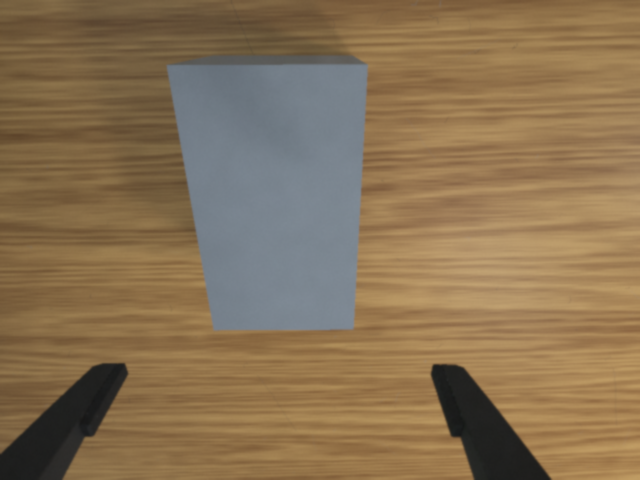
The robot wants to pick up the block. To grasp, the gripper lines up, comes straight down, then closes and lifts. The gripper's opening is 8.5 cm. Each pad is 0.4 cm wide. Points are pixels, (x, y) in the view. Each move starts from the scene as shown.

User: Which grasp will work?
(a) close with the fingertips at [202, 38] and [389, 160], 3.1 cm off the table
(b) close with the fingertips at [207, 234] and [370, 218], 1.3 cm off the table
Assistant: (b)
